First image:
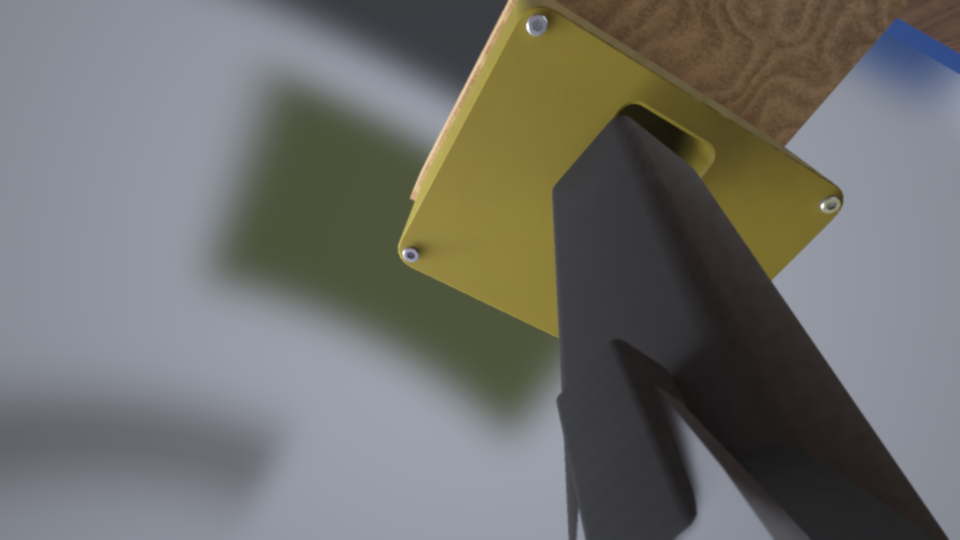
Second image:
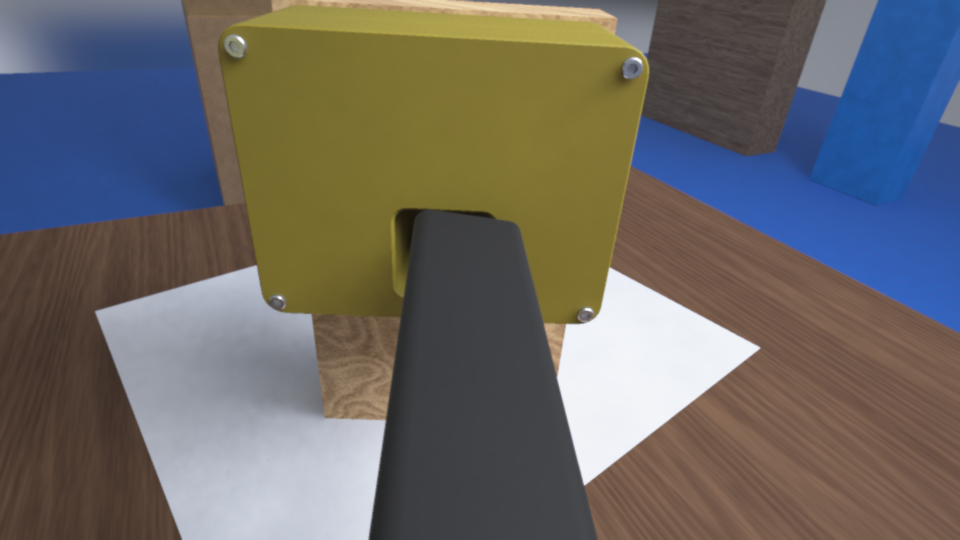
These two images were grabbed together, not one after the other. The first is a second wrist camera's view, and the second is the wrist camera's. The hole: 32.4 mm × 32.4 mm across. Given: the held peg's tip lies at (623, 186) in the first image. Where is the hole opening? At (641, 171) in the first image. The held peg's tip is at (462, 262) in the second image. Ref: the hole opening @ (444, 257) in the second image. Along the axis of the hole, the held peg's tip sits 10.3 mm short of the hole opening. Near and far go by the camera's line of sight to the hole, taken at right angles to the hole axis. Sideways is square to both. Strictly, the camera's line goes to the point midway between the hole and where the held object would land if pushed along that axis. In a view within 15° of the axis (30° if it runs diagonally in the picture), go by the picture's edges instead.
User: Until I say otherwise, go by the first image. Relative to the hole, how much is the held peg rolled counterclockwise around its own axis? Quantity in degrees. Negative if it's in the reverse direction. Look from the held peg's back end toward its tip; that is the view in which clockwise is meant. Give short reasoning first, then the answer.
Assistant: Across its tip, its midline runs from (586, 225) to (662, 143)
Matched to the hole, that would run from (591, 228) to (657, 140)
So it's rolled about 7° clockwise
So: -7
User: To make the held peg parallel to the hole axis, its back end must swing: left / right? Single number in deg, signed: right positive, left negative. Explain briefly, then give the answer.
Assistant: Tip at (623, 186)
50 mm back along its center line: (653, 274)
If it were straight, that would be at (663, 273)
The difference has a component of 8.9 px left
At about 4.81 px/mm, that's 8.9 / 4.81 = 1.9 mm
Its back end leans asin(1.9 / 50) = 2° that way, so its tip points right
So: 2
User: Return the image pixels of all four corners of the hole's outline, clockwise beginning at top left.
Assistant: (630, 98), (718, 152), (651, 235), (568, 189)
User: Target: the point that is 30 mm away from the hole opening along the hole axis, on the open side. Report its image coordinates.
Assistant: (664, 212)
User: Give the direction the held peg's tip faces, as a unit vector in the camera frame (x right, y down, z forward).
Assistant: [0.09, -0.51, 0.85]
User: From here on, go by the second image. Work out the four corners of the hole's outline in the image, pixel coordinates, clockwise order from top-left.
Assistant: (393, 210), (496, 214), (490, 299), (396, 296)
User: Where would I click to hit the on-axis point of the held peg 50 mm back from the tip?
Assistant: (465, 367)
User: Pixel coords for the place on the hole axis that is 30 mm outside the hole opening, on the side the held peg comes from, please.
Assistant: (438, 309)
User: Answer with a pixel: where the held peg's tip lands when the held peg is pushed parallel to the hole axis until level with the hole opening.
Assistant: (462, 246)
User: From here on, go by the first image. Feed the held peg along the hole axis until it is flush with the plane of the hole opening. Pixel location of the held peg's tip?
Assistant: (617, 173)
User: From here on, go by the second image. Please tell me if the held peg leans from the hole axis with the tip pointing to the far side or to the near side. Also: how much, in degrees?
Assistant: Far side, 1 degree
